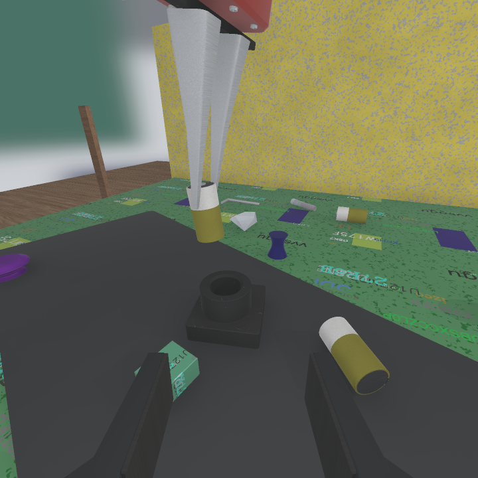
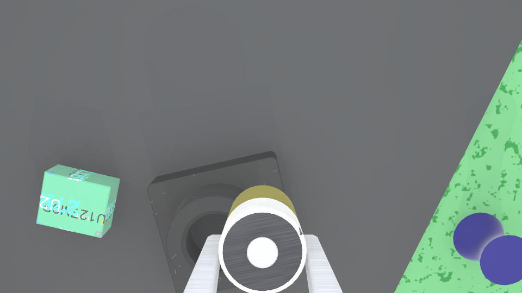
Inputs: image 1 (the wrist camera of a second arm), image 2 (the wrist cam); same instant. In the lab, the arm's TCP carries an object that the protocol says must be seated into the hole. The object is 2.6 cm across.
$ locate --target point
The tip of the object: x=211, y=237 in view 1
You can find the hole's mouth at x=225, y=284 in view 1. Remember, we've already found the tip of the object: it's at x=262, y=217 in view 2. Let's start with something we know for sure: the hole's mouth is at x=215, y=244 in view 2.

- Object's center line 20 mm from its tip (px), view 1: x=207, y=217
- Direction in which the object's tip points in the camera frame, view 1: [0.13, 0.91, 0.39]
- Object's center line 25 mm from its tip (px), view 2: x=262, y=232
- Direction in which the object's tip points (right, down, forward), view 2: [0.01, -0.07, 1.00]
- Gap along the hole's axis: 33 mm
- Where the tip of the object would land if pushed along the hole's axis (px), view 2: x=262, y=194
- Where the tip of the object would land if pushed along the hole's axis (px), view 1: x=213, y=267
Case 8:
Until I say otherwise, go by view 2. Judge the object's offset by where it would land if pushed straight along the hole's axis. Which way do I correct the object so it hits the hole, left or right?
left
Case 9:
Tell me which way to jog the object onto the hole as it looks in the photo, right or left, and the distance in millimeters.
Left, 18 millimeters
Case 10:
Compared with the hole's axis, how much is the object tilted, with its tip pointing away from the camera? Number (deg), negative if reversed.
7
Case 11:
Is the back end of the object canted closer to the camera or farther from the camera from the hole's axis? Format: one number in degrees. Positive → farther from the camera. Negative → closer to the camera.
-7
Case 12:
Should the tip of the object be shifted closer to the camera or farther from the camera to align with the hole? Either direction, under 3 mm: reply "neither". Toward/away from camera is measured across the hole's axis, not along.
Farther
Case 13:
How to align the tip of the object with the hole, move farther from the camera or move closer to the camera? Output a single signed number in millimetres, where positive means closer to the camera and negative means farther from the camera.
-27
